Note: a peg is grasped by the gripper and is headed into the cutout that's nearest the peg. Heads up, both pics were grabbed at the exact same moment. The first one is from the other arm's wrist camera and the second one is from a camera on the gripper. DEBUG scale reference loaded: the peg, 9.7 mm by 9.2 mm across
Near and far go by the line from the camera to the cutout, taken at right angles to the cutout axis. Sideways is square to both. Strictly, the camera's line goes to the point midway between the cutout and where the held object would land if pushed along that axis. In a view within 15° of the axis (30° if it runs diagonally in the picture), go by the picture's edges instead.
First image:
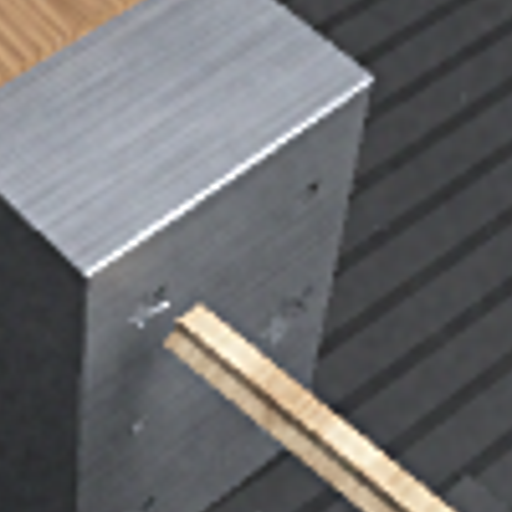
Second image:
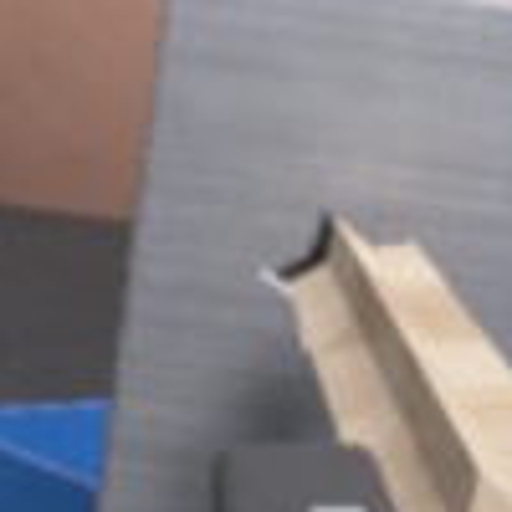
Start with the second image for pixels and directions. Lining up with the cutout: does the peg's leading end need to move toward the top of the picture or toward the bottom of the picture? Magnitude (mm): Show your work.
Leading end at [357, 284], cutout at [336, 282]
Gap along the axis ≈ 7.9 mm
Pushed straight in, it lands at [353, 268]
Its miss has a component of 14.2 px toward the top of the picture
Scale that way ≈ 12.85 px/mm
Offset = 14.2 / 12.85 = 1.1 mm
Final answer: 1.1 mm down
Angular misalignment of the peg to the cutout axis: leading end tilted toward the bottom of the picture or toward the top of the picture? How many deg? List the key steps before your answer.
Leading end at [357, 284]
50 mm back along its center line: [454, 468]
If it were straight, that would be at [392, 442]
The difference has a component of 26.1 px toward the bottom of the picture
At about 19.63 px/mm, that's 26.1 / 19.63 = 1.3 mm
Its tail end leans asin(1.3 / 50) = 1° that way, so its leading end points toward the top of the picture
Final answer: 1° up
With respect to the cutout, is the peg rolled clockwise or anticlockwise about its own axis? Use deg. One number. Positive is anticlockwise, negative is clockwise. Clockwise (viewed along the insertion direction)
8
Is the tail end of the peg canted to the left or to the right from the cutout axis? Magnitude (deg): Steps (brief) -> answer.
Leading end at [357, 284]
50 mm back along its center line: [454, 468]
If it were straight, that would be at [392, 442]
The difference has a component of 62.4 px to the right
At about 20.14 px/mm, that's 62.4 / 20.14 = 3.1 mm
Its tail end leans asin(3.1 / 50) = 4° that way, so its leading end points to the left
Final answer: 4° right
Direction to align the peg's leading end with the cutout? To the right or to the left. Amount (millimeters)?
1.3 mm left
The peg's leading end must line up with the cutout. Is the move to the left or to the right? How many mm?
1.3 mm left
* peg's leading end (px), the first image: [183, 325]
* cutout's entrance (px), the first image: [149, 306]
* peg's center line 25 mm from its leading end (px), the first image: [285, 410]
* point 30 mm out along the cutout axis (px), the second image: [349, 356]
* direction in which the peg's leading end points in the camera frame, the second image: [0.00, -0.14, 0.99]
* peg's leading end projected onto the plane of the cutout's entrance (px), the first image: [154, 299]
